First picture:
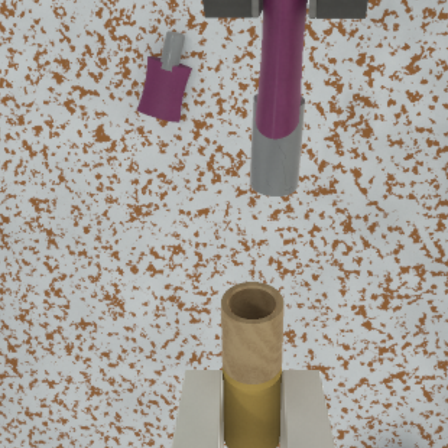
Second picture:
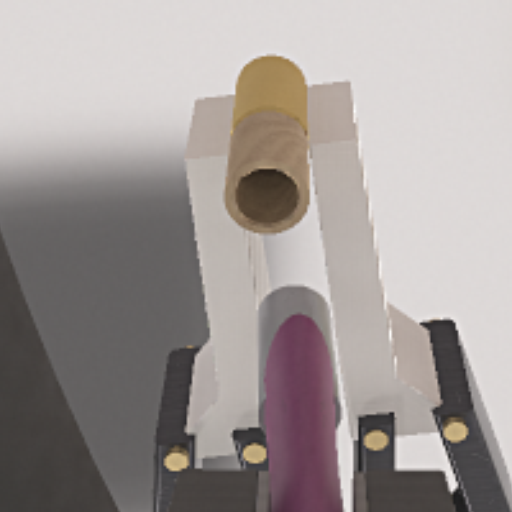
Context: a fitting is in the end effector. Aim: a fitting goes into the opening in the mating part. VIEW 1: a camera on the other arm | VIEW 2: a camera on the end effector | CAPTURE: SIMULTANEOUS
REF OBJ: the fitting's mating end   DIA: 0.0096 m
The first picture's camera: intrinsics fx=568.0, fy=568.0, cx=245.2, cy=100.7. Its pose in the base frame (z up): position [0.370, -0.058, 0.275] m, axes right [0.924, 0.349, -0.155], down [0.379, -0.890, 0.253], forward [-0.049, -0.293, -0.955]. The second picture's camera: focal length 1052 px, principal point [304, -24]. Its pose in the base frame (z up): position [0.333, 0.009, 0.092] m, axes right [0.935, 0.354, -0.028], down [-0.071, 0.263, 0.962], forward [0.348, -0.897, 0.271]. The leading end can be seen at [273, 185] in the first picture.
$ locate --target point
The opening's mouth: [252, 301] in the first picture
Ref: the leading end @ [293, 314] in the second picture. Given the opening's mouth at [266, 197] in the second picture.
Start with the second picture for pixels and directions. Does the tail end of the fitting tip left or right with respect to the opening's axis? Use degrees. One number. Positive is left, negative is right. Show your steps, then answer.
Leading end at [293, 314]
30 mm back along its center line: [305, 501]
If it were straight, that would be at [293, 503]
The difference has a component of 11.8 px right
At about 9.65 px/mm, that's 11.8 / 9.65 = 1.2 mm
Its tail end leans asin(1.2 / 30) = 2° that way, so its leading end points left
Final answer: -2

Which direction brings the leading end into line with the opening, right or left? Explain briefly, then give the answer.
Leading end at [293, 314], opening at [266, 197]
Gap along the axis ≈ 28.0 mm
Pushed straight in, it lands at [293, 196]
Its miss has a component of 26.2 px right
Scale that way ≈ 6.44 px/mm
Offset = 26.2 / 6.44 = 4.1 mm
Final answer: left
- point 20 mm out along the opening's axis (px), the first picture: [252, 219]
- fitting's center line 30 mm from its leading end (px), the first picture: [283, 34]
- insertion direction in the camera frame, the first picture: [0.00, 0.94, 0.34]
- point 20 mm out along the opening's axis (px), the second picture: [263, 277]
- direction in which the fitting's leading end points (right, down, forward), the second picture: [-0.05, -0.35, 0.94]
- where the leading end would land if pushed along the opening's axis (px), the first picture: [271, 302]
